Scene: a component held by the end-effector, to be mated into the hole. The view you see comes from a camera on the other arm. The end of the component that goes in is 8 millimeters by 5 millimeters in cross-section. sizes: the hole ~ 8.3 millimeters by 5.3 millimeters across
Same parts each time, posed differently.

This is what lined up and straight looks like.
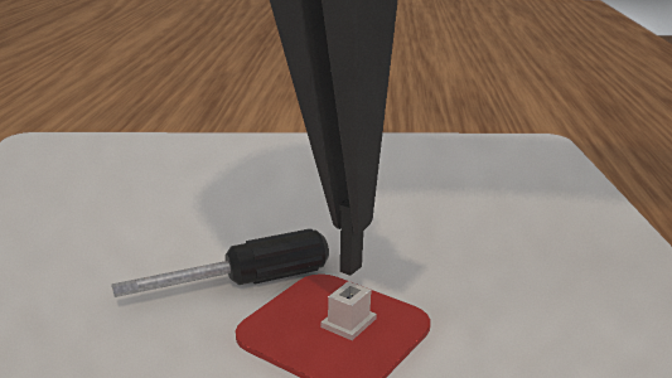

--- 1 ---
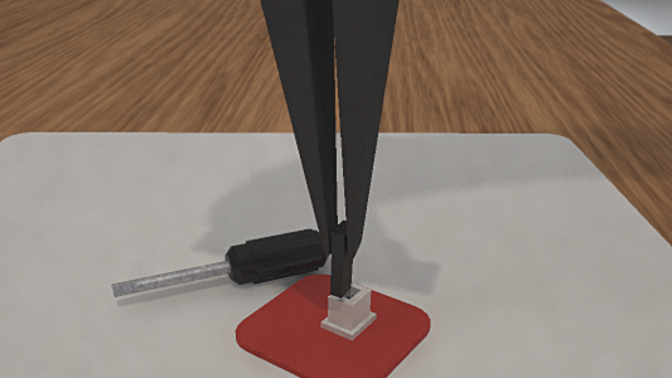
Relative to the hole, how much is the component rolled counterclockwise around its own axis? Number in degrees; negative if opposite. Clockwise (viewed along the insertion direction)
6.6

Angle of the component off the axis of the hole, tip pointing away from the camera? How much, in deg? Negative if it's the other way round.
3.5

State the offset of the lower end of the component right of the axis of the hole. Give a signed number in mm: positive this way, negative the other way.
-3.7

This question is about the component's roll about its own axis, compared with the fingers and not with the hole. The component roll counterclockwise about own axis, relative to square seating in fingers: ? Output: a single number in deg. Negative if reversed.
-9.6

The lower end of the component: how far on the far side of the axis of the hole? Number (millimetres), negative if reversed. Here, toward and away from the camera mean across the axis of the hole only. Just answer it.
-5.8

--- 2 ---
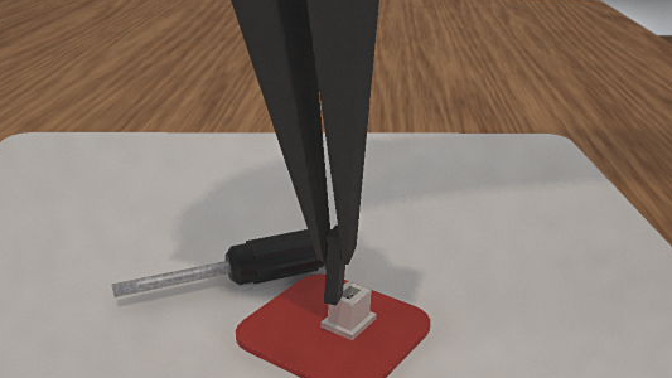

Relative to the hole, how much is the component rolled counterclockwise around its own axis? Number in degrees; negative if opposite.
16.3

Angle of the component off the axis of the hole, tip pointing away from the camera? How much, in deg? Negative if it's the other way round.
-1.0

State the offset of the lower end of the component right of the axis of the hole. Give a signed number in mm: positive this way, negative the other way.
-6.3

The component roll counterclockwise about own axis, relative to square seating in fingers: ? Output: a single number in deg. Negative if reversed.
0.1

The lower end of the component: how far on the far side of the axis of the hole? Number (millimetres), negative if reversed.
-11.5

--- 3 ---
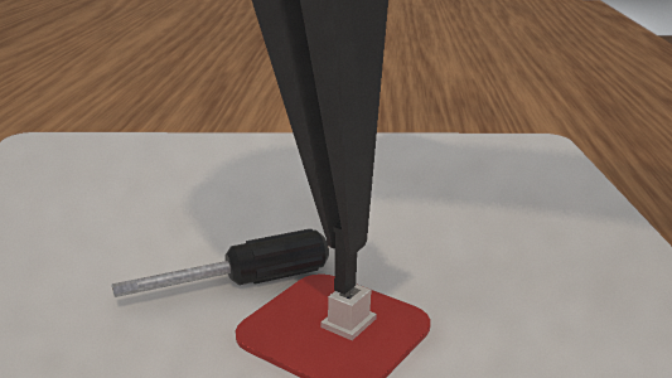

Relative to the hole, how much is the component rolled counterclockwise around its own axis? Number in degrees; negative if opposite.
0.2

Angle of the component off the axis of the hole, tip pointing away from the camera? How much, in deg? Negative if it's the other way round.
0.0

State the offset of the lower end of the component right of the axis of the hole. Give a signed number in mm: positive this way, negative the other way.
-2.0

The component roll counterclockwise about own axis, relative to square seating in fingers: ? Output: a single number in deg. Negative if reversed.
6.4

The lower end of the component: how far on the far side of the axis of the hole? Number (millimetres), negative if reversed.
1.7

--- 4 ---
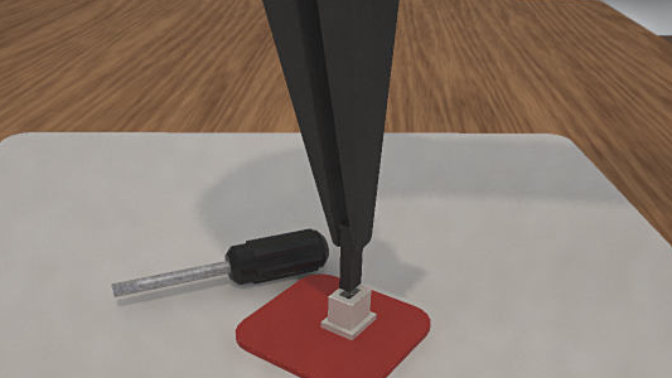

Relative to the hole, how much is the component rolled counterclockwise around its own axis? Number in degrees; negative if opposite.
0.0

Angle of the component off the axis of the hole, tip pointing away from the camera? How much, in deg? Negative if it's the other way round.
0.0

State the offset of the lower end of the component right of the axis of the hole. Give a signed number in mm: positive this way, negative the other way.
0.0

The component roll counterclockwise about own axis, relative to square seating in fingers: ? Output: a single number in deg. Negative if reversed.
0.0

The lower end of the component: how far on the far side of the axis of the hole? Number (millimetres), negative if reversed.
0.0

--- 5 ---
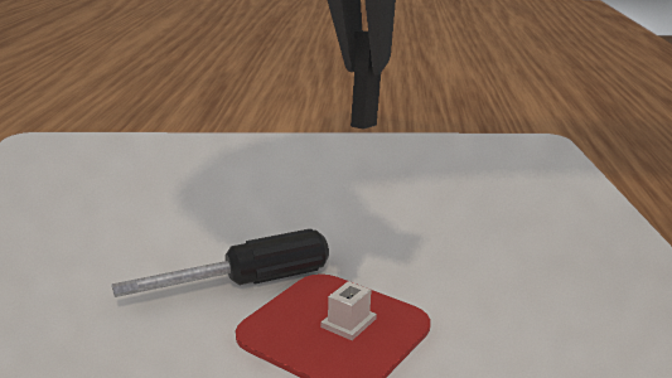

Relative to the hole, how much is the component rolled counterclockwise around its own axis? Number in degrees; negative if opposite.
-0.3

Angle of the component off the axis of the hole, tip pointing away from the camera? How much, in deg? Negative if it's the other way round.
-7.4

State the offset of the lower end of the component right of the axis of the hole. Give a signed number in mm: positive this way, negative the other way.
2.4

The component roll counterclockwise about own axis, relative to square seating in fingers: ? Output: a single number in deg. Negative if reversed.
-9.4

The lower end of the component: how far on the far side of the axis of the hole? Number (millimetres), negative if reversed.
-5.0

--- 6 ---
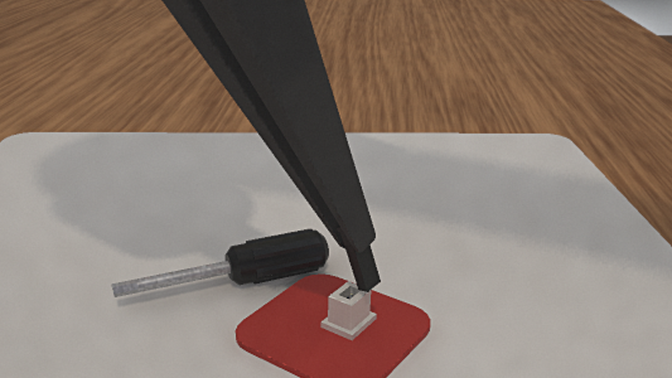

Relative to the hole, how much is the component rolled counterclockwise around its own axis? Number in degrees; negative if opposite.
-10.2

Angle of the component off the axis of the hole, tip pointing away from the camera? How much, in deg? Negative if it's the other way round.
-2.7

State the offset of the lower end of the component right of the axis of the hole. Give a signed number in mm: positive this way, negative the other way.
7.7

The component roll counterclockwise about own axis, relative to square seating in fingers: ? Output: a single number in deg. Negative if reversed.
4.3

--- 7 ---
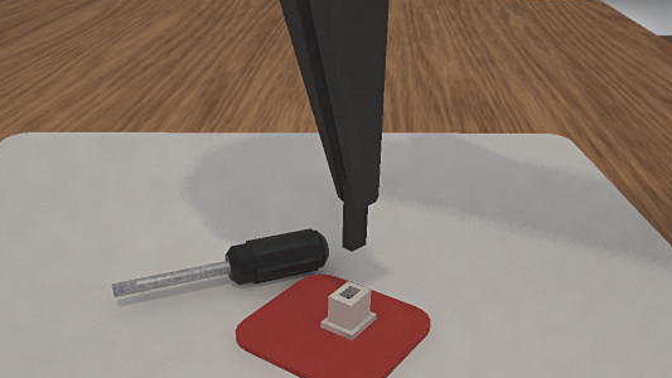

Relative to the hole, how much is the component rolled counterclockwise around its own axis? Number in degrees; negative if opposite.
-10.0

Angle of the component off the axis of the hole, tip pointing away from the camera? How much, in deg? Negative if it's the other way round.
0.0

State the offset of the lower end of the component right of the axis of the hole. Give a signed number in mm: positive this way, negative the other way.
0.9

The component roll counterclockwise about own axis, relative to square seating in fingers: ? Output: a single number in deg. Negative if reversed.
10.4

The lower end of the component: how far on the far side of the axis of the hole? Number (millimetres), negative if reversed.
1.3
